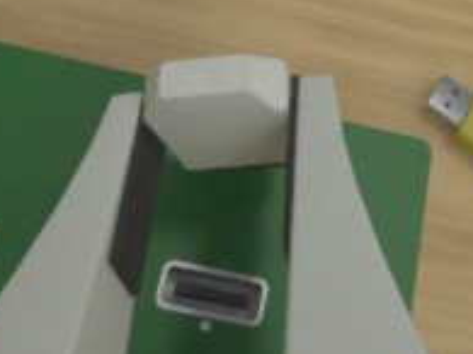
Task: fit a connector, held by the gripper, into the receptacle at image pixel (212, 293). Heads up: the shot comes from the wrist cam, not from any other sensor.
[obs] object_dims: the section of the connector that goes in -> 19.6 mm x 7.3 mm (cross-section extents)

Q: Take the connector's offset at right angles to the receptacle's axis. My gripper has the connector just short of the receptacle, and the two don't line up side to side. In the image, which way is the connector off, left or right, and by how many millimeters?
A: Right, 6.5 mm

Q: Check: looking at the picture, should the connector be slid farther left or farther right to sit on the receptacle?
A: Farther left

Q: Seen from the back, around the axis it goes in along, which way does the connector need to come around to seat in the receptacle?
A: Clockwise

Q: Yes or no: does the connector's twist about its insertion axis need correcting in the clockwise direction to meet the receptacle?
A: Yes

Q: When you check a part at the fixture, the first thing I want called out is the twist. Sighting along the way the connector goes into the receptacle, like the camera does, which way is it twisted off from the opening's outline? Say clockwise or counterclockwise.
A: counterclockwise

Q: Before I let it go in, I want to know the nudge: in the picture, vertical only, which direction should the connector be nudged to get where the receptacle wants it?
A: Down

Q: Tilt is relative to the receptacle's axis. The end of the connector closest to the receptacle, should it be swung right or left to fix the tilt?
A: It should be swung left.

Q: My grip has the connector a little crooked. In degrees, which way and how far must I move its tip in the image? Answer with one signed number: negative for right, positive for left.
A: 17°

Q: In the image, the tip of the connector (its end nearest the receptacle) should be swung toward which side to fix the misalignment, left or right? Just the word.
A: left

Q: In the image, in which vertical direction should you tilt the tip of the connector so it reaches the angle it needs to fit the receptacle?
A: Up

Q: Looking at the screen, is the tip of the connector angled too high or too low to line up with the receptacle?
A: Too low

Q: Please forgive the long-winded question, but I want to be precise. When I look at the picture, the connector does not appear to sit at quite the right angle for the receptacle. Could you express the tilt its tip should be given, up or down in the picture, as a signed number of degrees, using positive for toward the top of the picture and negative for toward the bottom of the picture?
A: +3°
